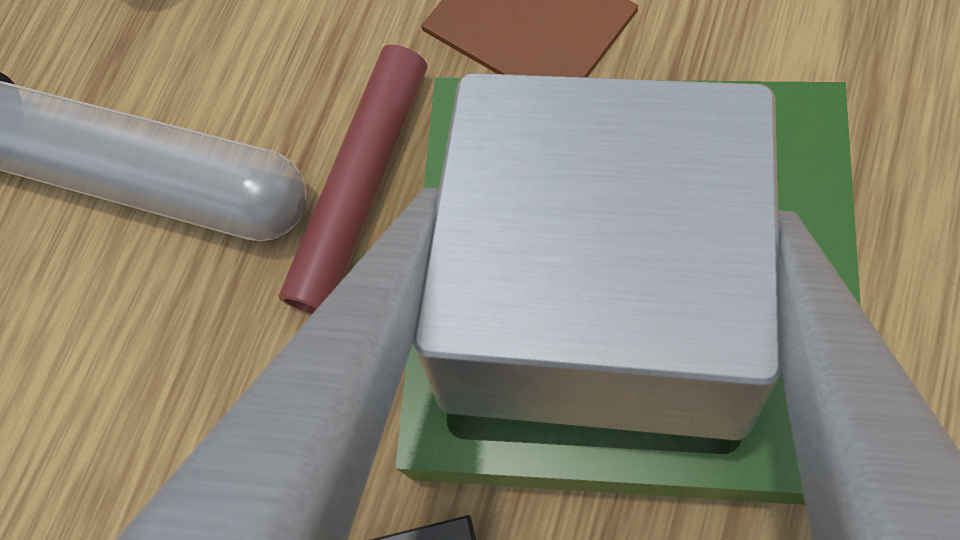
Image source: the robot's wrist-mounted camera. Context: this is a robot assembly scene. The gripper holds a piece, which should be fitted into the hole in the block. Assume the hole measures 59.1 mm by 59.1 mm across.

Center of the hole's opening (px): (595, 305)
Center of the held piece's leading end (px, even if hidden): (599, 287)
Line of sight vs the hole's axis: 17°
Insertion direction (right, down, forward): [0.10, 0.33, 0.94]
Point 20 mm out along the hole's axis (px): (597, 274)
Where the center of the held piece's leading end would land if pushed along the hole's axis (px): (597, 307)
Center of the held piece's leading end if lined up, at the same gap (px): (596, 285)

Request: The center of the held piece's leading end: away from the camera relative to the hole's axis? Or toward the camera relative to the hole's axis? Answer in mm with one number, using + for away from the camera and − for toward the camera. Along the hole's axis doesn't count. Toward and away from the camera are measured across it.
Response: 0

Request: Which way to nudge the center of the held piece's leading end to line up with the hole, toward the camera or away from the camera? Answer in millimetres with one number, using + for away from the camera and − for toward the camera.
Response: 0

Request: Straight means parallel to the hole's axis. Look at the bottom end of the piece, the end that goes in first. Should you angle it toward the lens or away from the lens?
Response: away

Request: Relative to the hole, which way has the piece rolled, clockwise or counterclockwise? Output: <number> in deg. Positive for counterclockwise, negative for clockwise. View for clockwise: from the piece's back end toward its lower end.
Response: -2

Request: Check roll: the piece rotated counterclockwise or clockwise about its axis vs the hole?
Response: Clockwise

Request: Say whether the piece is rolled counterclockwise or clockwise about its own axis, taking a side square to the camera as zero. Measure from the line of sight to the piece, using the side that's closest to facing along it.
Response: Clockwise

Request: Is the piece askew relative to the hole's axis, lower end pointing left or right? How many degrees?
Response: 1° right
